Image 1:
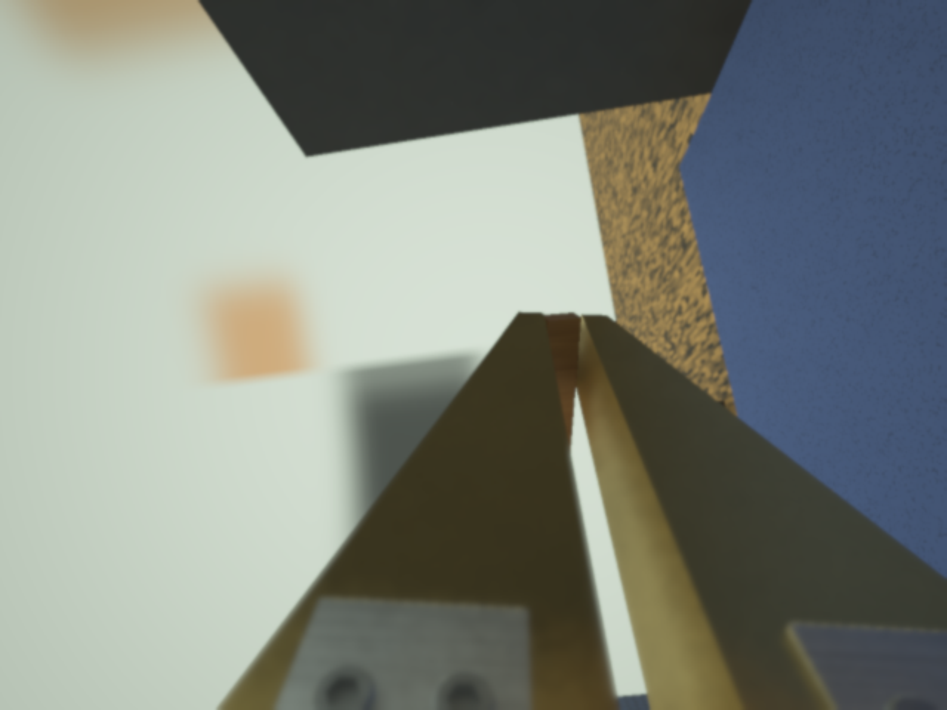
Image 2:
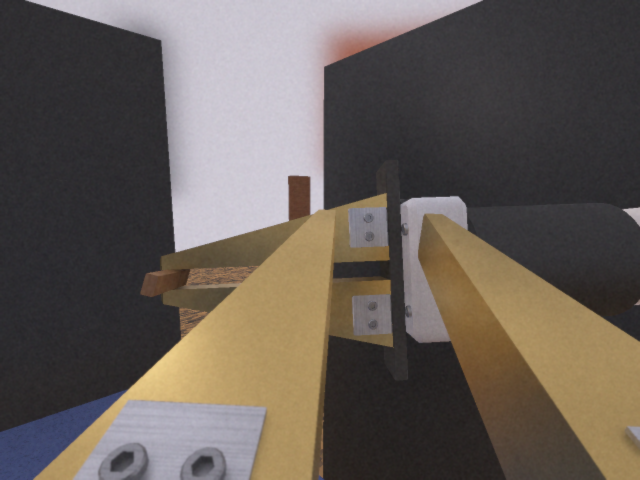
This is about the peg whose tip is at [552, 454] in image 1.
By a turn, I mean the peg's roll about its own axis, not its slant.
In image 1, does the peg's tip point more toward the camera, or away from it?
Away
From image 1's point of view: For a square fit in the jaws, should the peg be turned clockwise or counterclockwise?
Clockwise
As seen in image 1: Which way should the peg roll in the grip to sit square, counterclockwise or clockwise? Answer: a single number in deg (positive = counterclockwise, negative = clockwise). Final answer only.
-18
